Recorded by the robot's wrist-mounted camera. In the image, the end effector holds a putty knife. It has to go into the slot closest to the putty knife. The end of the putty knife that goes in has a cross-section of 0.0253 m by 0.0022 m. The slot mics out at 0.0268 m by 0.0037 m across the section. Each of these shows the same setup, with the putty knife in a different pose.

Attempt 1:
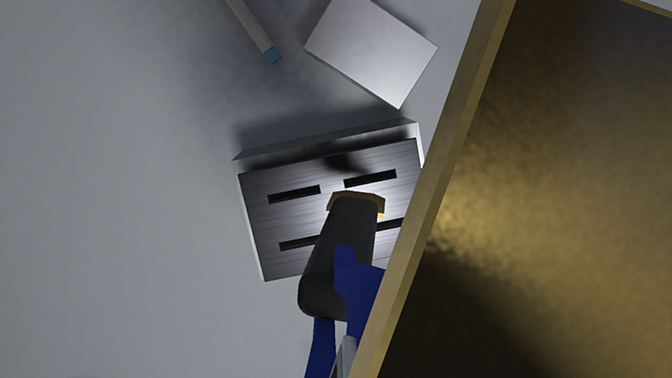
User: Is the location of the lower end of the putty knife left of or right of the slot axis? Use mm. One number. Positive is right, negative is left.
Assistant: -6.8
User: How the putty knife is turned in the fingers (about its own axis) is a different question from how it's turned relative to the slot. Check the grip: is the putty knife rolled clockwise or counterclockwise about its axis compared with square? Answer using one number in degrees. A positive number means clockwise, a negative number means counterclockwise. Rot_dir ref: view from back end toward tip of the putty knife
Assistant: -11
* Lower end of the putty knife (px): (360, 192)

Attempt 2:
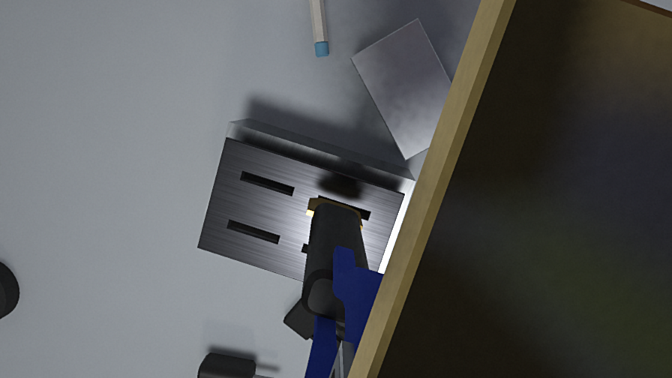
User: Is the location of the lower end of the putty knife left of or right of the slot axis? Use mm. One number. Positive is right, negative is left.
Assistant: -4.3
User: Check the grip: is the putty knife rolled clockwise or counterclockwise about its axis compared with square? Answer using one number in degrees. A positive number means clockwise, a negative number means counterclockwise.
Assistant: 0
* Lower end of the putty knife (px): (334, 202)

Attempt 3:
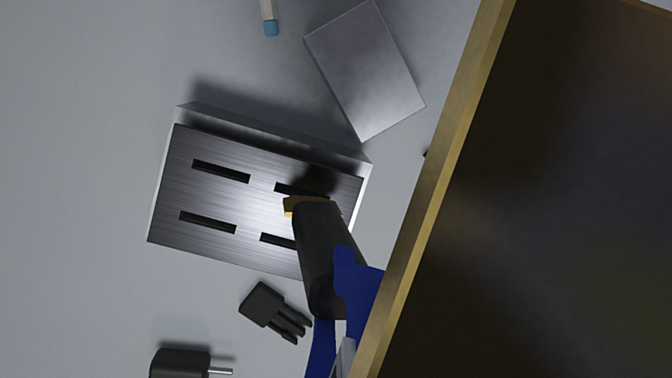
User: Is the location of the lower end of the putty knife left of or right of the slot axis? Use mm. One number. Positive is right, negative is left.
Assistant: 2.6
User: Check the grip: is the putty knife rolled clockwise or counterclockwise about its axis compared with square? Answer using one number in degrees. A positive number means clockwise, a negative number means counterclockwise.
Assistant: -11
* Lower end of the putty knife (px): (307, 197)

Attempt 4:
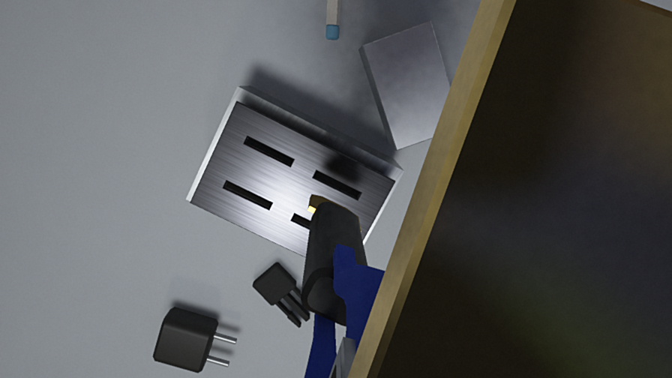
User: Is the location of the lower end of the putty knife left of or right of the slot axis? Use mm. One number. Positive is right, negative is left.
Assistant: -2.0
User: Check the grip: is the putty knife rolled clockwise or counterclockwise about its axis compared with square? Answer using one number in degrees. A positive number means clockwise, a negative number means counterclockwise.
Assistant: 10
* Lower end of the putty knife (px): (334, 203)

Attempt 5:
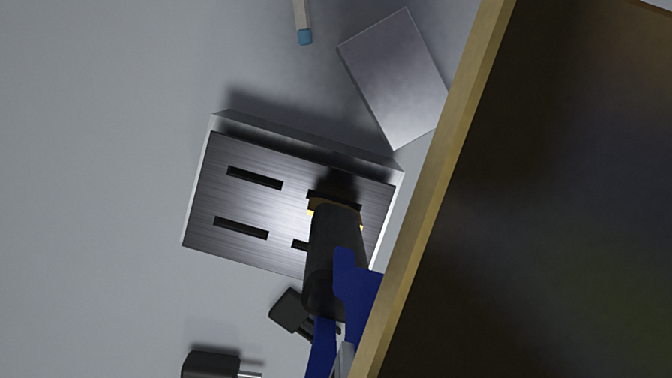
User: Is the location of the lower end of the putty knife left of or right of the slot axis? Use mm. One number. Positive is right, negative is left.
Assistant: 0.0
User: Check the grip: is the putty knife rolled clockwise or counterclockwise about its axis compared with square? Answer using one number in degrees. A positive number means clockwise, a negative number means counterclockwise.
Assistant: 0
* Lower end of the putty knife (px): (334, 202)

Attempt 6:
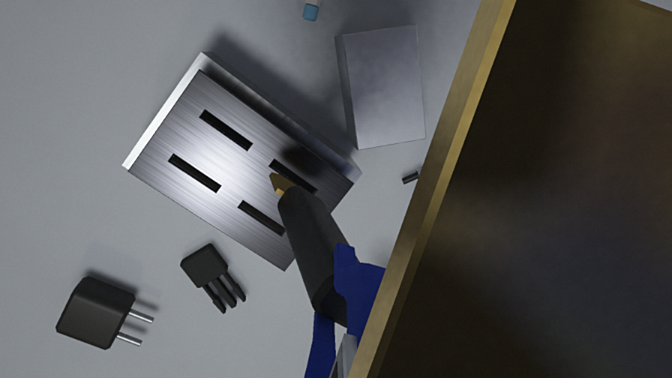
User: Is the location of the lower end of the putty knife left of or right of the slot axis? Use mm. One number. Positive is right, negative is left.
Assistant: -2.4
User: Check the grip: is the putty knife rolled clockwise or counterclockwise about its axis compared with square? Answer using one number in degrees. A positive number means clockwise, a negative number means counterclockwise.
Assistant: 19
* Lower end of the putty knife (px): (289, 182)
